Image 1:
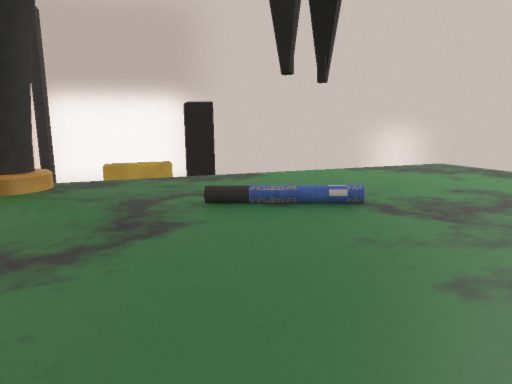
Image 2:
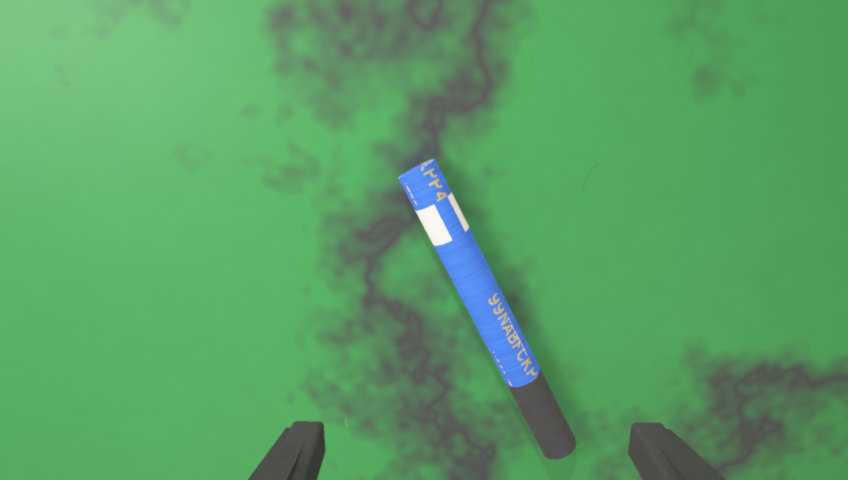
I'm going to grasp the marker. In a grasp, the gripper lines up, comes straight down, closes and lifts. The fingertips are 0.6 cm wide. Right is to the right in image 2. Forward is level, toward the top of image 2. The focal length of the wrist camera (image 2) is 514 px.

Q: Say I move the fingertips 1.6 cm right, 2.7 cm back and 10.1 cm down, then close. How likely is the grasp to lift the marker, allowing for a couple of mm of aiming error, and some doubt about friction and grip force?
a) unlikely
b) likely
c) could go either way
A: c

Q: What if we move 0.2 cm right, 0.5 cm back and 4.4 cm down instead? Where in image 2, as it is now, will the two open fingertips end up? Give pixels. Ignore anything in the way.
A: (359, 361) and (579, 362)

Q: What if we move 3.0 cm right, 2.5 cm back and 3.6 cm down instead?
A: (451, 433) and (676, 434)
